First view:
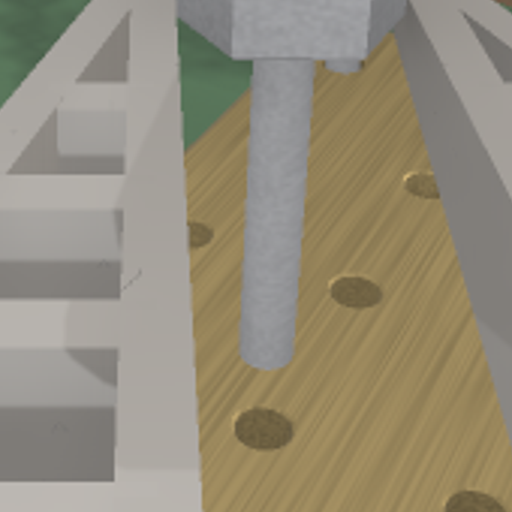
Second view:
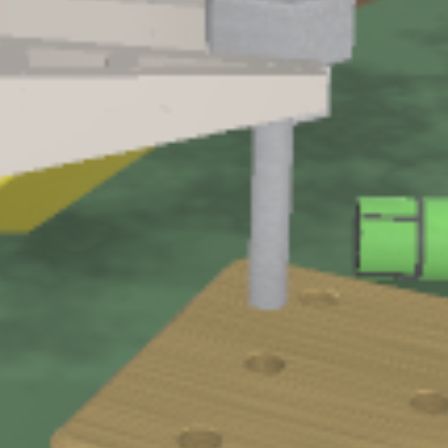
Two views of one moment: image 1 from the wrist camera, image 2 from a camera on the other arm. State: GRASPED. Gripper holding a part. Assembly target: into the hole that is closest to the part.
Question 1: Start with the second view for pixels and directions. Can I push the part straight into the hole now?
Yes. It's lined up and straight, so push it straight in.
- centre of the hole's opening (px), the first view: (263, 426)
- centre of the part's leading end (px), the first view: (265, 350)
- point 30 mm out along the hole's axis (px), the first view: (279, 161)
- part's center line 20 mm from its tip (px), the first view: (277, 168)
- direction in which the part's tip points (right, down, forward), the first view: [0.00, 0.88, 0.47]
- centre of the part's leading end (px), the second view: (267, 300)
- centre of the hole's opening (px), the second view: (264, 362)
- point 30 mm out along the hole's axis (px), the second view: (272, 155)
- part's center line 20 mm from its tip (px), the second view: (272, 160)
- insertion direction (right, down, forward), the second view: [-0.02, 0.93, 0.36]
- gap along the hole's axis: 9.3 mm
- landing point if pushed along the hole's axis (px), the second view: (264, 361)
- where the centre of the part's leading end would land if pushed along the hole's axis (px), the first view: (261, 426)
